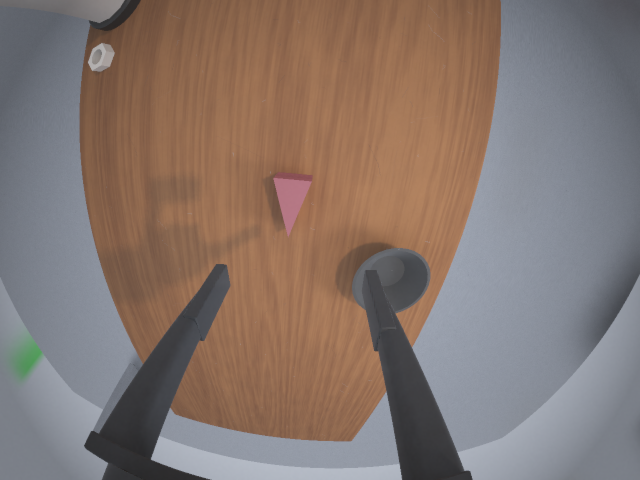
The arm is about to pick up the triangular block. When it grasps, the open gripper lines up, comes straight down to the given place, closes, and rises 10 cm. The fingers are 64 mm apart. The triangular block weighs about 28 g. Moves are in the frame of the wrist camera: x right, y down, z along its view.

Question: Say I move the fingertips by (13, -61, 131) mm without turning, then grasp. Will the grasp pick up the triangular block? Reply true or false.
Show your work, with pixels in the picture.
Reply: Open fingertips: (289, 196) and (353, 198)
Their height above the table: 13 mm
Way in: a finger hits the triangular block at (281, 206).
Answer: false
